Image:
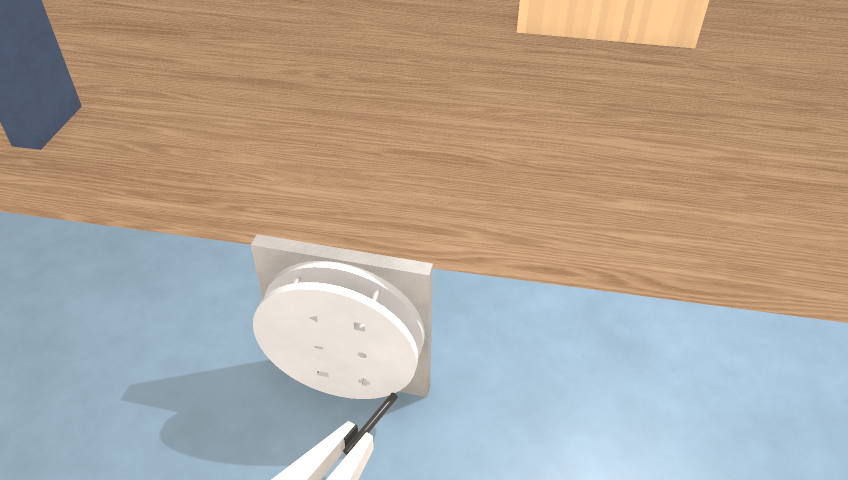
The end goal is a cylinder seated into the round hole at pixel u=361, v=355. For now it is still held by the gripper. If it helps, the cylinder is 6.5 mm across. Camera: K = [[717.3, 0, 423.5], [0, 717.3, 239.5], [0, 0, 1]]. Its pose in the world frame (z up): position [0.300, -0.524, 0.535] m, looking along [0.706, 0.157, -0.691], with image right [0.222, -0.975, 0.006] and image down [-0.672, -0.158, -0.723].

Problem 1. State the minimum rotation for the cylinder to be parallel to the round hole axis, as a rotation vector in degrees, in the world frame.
[0, 0, 21]
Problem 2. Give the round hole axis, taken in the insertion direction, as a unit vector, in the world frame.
[1.00, 0.00, 0.00]
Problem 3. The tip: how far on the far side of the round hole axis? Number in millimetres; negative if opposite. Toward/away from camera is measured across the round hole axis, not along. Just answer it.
26.3
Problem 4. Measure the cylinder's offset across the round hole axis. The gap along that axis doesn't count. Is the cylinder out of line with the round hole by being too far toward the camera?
No
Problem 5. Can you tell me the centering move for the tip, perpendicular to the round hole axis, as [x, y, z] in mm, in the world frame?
[0.0, 26.8, 33.1]
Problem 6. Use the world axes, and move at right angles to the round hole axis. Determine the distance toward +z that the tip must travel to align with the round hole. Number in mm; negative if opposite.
33.1
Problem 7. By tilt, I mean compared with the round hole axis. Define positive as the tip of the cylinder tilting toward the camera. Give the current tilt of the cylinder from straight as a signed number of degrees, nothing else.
5.2
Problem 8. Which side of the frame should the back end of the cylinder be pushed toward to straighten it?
Right
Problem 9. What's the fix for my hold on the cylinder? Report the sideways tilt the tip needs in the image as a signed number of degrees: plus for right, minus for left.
-20.8°
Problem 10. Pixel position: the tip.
[394, 395]
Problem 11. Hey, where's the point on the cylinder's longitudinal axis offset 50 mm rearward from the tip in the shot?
[354, 442]
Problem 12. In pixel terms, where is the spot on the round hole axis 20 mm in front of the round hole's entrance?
[354, 377]
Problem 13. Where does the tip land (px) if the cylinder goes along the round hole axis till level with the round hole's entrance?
[396, 387]
